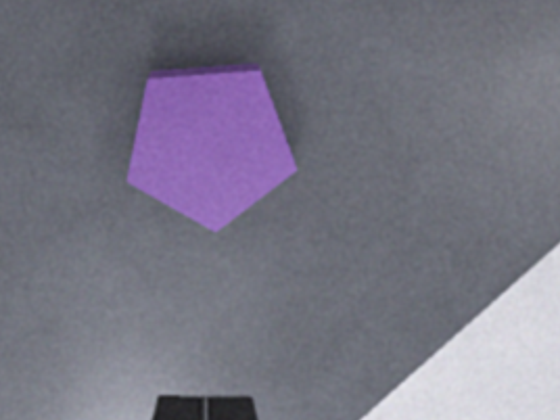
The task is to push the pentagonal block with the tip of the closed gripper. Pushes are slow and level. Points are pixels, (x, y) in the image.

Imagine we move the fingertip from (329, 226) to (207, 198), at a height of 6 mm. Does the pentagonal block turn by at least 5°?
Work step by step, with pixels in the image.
In the image, it goes mostly left.
The center of mass is at (209, 143).
The push's line passes below the center of mass.
Pushing left, below the center of mass, turns it clockwise.
Answer: Yes.
